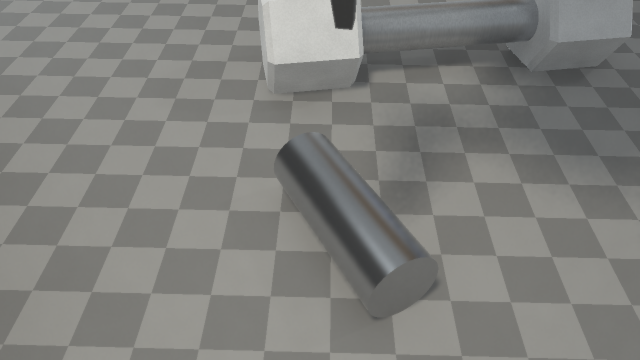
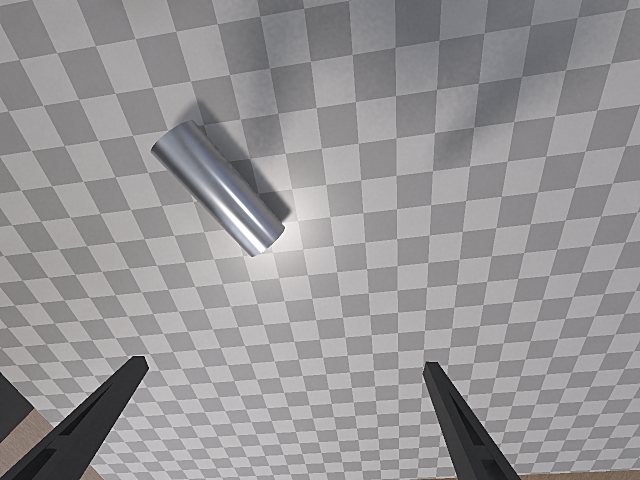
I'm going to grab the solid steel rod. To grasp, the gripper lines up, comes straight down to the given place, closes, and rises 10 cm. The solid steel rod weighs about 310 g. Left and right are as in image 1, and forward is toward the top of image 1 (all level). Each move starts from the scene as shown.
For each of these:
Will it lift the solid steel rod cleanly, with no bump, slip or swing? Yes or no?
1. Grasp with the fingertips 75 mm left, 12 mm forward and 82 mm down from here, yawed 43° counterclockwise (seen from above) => No
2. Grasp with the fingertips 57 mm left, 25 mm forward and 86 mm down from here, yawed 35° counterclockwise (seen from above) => Yes
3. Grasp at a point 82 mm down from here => No
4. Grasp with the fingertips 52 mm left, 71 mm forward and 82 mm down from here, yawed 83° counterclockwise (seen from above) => No
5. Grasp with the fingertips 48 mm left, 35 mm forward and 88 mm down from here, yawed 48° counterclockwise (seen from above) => Yes
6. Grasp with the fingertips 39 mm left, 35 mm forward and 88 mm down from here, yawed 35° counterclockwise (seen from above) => Yes
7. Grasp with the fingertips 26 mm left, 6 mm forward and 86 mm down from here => No
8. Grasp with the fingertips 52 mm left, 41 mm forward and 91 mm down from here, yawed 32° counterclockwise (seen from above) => Yes
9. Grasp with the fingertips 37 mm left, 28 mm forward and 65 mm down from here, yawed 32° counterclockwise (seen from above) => No
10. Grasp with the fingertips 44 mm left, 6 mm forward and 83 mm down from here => No
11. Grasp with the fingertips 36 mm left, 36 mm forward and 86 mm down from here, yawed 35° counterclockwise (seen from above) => Yes
